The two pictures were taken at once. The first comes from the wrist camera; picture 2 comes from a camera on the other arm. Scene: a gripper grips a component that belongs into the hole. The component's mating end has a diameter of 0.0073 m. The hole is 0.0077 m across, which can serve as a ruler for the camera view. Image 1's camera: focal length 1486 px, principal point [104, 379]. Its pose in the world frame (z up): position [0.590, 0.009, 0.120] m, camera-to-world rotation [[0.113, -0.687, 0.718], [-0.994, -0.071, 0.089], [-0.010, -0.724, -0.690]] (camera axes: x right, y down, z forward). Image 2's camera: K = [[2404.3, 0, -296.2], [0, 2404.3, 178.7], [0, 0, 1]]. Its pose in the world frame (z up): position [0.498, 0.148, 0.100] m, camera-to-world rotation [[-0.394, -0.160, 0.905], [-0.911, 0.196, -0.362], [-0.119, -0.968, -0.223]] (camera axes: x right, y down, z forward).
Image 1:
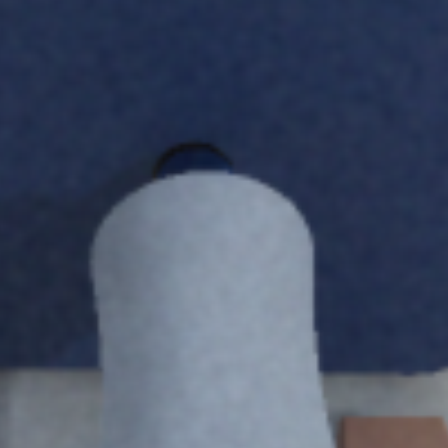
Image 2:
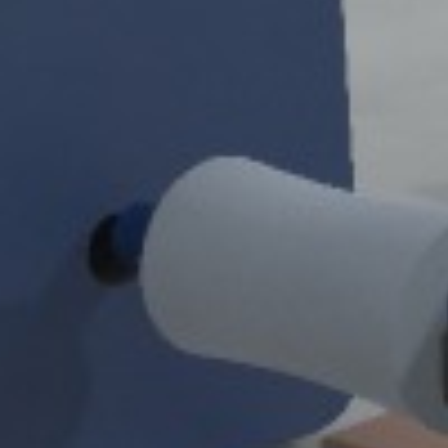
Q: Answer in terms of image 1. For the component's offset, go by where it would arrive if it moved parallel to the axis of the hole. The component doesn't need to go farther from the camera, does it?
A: Yes, it does.

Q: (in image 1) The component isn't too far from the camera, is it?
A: No, it isn't.

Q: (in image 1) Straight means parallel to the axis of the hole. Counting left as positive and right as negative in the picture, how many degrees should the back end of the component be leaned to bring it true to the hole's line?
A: 2°
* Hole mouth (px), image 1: [193, 175]
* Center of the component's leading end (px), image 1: [195, 177]
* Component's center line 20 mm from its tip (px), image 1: [205, 313]
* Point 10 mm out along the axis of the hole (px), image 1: [194, 236]
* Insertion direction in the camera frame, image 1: [0.03, -0.69, 0.72]
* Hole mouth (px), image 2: [117, 249]
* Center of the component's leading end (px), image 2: [138, 234]
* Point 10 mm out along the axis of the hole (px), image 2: [176, 266]
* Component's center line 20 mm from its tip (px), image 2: [269, 269]
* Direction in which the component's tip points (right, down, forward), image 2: [-0.50, -0.15, 0.85]
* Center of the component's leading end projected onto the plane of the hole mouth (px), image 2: [117, 228]
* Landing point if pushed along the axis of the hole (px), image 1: [195, 156]
